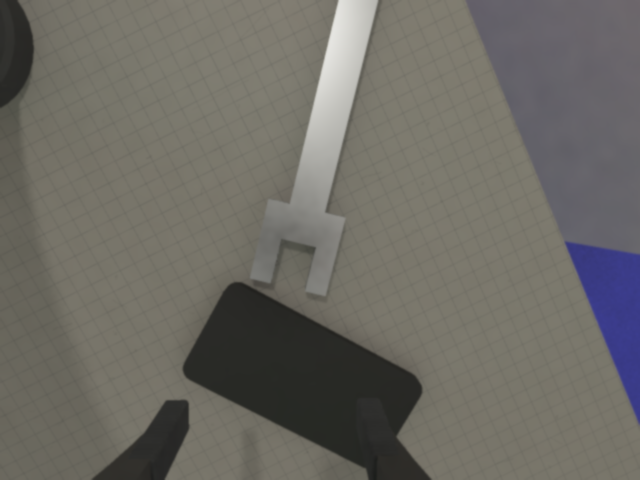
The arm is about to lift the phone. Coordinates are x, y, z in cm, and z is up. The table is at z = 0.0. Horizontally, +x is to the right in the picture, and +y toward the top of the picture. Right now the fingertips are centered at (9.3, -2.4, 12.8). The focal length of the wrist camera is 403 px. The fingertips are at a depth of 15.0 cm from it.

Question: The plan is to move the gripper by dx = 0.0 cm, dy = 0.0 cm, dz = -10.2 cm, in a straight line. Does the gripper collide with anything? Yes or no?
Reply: No

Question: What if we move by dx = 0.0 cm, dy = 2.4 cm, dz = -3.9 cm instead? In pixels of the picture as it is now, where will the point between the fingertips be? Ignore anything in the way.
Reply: (278, 319)

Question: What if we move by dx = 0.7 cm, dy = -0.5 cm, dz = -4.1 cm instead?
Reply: (294, 377)
